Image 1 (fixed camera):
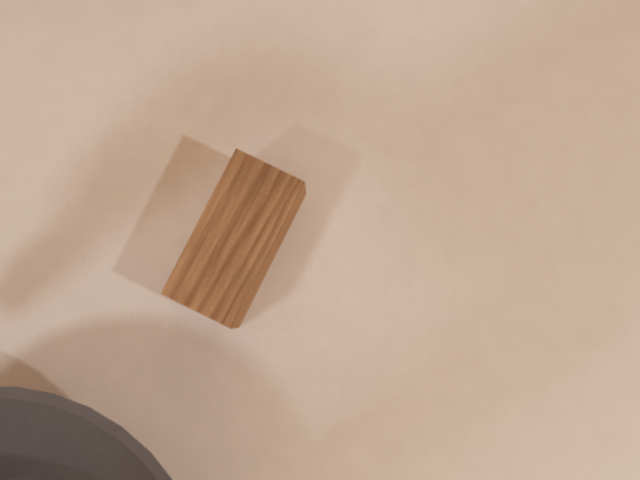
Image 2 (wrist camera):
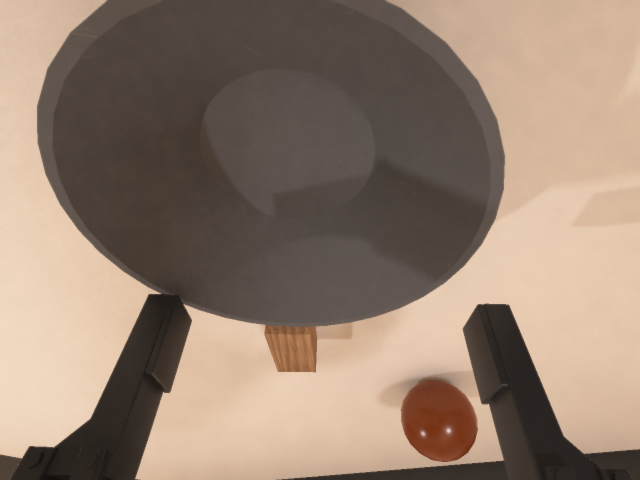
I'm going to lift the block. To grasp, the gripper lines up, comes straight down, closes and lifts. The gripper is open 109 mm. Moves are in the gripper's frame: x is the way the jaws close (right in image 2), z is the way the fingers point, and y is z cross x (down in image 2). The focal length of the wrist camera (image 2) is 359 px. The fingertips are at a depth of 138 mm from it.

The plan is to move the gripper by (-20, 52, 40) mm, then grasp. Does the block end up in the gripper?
No.

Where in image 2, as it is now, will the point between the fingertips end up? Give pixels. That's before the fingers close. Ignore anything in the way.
(291, 295)

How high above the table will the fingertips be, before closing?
7 mm
